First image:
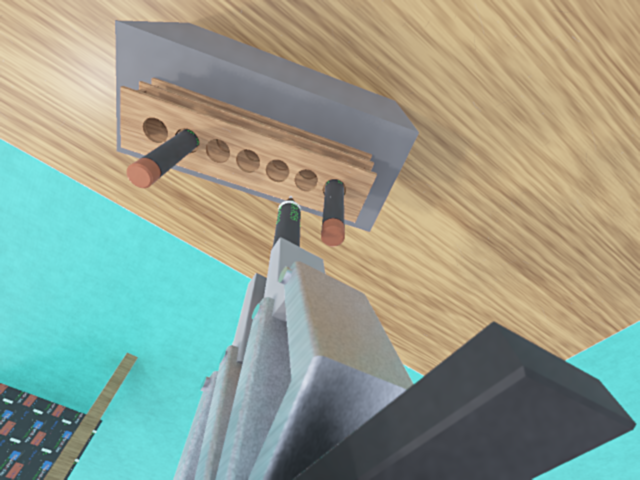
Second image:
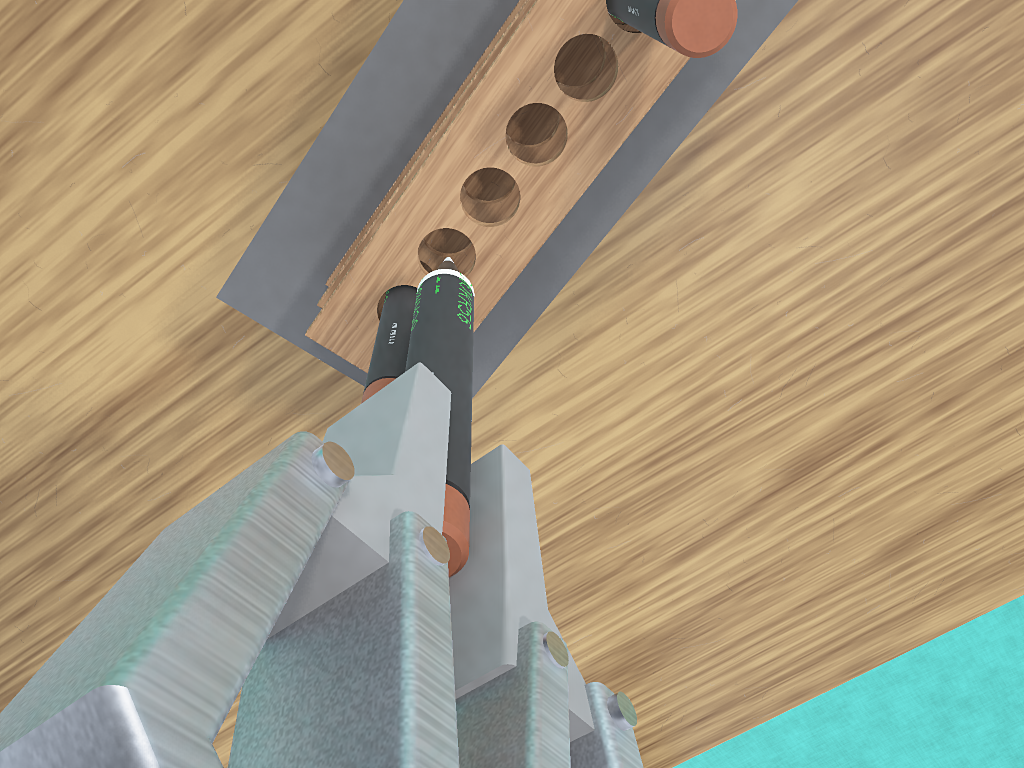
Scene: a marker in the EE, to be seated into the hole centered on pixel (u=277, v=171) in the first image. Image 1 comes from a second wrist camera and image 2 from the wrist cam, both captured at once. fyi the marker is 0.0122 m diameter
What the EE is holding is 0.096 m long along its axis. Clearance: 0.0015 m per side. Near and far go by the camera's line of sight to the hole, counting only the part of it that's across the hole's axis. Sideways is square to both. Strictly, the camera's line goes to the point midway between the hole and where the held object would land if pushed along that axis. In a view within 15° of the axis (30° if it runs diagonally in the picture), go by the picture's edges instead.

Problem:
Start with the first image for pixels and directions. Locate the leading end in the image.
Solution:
[290, 196]

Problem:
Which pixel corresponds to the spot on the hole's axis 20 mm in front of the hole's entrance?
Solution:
[272, 183]

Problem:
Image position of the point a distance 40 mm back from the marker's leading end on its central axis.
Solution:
[287, 231]

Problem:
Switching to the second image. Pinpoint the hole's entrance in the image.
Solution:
[490, 197]

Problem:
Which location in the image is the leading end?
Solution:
[448, 259]

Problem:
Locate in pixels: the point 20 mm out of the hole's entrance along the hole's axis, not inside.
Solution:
[492, 221]

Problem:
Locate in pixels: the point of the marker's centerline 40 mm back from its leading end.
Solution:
[441, 346]

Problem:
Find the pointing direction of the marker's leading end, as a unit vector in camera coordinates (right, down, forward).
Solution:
[-0.03, -0.54, 0.84]

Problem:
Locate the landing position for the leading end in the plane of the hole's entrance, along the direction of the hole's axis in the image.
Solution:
[450, 229]

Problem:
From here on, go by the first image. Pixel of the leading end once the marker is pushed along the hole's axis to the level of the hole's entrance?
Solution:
[295, 182]

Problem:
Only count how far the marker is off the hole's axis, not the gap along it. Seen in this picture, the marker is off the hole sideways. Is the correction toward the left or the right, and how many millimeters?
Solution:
Toward the left, 13 mm

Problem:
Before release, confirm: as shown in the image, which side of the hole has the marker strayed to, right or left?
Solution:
Right

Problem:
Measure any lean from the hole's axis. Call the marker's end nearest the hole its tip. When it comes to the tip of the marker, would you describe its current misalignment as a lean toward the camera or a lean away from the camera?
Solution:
Away

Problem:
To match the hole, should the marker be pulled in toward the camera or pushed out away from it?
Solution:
Pulled in

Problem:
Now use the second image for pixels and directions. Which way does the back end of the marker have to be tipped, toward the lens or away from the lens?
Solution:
Toward the lens

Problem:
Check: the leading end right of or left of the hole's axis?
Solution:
Left
